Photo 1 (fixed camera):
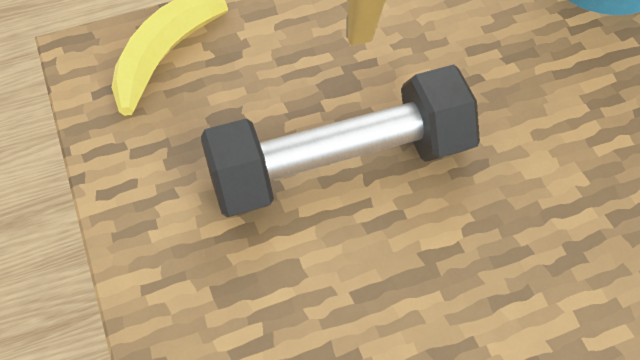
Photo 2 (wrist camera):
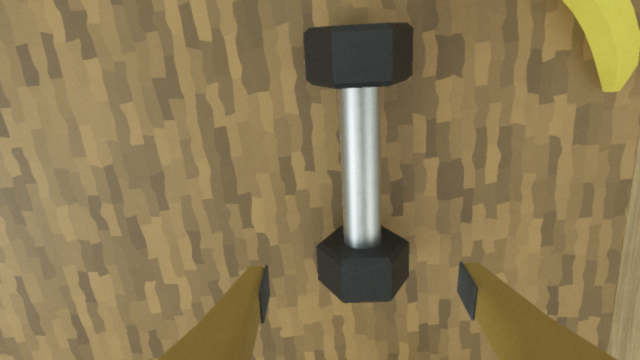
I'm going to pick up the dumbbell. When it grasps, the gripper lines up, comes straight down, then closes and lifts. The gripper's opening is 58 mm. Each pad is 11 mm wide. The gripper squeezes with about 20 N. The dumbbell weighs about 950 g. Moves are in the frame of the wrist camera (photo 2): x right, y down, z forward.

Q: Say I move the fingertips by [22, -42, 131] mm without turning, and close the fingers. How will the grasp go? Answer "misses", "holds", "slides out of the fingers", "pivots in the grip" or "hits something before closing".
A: holds

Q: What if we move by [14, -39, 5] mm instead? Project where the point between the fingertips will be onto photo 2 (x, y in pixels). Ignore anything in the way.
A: [405, 151]

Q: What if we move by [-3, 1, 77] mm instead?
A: [342, 243]

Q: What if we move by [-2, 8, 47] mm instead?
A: [346, 271]

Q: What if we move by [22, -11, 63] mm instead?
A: [397, 221]

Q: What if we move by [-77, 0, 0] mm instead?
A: [112, 277]

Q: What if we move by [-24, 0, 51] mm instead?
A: [294, 250]

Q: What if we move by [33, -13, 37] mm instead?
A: [438, 224]
